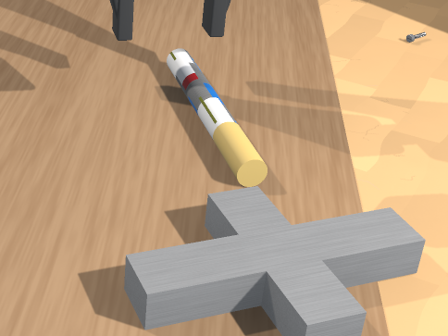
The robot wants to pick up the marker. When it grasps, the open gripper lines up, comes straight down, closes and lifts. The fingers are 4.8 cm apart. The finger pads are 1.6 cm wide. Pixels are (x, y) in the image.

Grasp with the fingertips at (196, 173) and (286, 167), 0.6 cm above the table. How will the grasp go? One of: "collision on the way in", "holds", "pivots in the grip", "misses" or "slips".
holds
